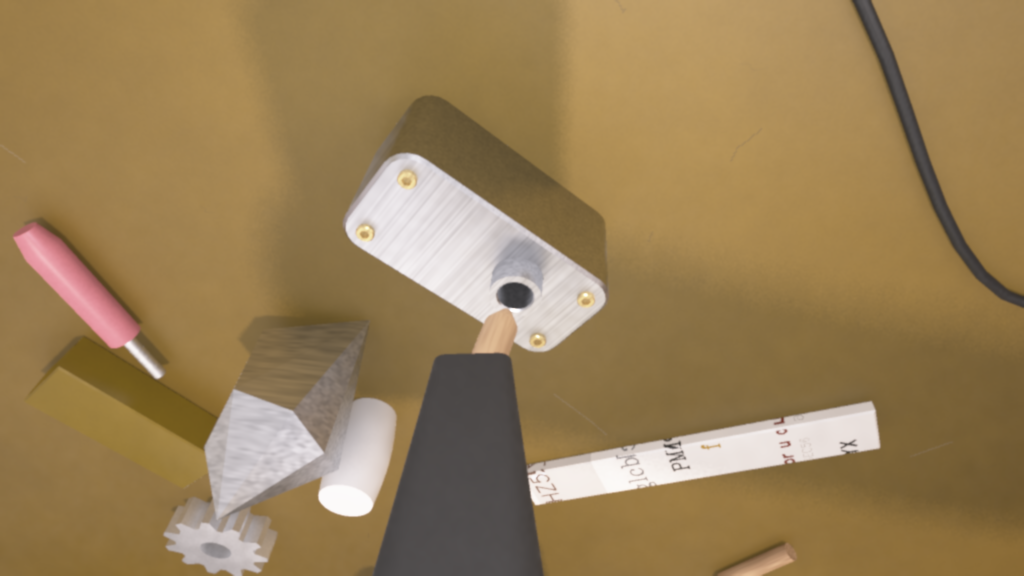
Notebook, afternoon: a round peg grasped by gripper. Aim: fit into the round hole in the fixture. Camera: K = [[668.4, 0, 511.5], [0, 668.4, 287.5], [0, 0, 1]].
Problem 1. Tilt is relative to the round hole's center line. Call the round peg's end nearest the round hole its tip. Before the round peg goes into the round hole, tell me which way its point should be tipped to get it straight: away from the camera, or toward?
Away

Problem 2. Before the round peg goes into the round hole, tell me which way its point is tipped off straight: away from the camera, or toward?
Toward

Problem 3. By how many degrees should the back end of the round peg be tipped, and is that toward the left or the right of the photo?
10.0°, toward the right.

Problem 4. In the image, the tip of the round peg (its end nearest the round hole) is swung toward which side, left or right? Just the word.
right

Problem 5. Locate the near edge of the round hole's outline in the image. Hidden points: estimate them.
[517, 283]

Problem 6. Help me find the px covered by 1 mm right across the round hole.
4.6

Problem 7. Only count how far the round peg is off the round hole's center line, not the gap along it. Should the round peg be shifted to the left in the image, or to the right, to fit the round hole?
It should be shifted to the right.

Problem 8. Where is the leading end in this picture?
[506, 311]

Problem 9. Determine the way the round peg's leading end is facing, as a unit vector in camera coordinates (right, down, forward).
[0.26, -0.66, 0.71]

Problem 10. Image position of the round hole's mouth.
[515, 296]

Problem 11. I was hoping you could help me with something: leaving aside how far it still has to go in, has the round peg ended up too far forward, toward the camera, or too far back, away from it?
forward

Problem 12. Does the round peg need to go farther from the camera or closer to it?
Farther from the camera, by 4.5 mm.

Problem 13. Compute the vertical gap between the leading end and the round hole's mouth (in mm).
10.1

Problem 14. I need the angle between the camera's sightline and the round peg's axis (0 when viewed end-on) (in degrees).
46.9

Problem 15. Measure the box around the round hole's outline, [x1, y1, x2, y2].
[497, 283, 533, 310]

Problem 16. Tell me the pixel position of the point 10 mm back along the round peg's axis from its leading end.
[492, 347]

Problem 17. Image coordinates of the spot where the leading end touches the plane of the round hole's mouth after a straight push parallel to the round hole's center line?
[510, 280]
